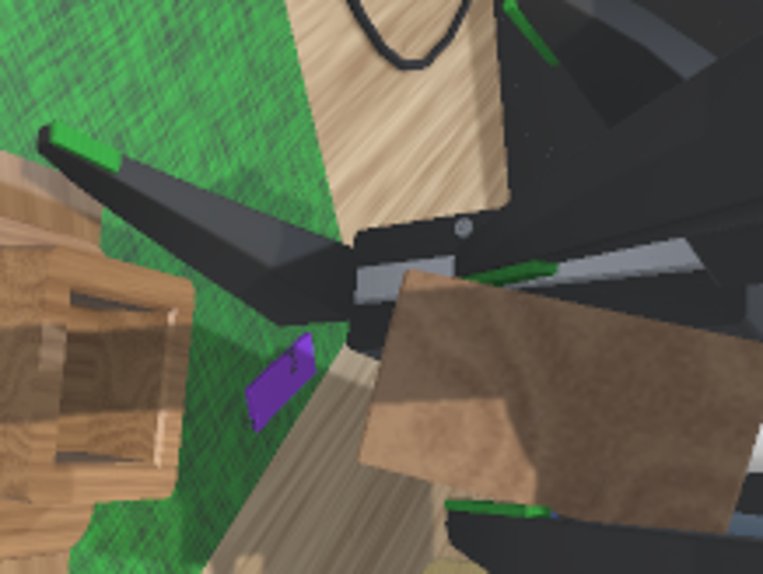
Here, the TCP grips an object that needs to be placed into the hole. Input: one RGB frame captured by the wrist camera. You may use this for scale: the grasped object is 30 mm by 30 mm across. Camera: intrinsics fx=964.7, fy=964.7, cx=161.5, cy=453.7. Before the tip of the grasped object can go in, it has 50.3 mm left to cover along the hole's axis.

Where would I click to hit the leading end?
[382, 367]
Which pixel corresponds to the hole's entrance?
[119, 383]
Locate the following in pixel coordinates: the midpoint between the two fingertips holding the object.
[457, 395]
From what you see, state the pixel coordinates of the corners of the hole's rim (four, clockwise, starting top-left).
[74, 291], [173, 312], [157, 463], [58, 464]
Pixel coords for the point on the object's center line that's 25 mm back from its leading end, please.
[536, 404]
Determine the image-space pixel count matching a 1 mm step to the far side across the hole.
3.2
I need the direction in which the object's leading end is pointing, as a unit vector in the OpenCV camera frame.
[-0.94, -0.25, 0.23]
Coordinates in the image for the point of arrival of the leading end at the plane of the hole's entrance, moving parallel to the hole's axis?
[140, 349]
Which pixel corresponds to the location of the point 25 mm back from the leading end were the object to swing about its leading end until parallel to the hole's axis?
[537, 379]
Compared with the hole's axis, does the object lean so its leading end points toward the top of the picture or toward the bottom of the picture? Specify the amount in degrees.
Up, 9°
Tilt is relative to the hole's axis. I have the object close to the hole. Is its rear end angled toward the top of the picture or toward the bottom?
Bottom
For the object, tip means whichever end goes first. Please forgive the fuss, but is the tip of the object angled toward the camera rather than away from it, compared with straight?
Yes
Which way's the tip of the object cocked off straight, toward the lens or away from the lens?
Toward
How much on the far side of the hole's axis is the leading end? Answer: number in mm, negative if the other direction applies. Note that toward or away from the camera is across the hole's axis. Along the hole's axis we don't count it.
+6
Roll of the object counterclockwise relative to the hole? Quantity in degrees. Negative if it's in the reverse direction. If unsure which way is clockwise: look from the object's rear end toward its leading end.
0
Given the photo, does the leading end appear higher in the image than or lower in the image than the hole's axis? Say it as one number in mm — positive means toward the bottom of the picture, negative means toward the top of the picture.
-7
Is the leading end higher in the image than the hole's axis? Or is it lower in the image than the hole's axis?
Higher
